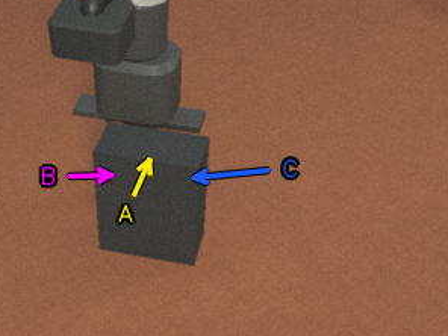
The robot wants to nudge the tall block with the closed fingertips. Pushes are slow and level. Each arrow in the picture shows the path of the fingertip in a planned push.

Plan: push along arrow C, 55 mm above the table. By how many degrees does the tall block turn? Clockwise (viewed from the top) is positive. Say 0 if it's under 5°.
0
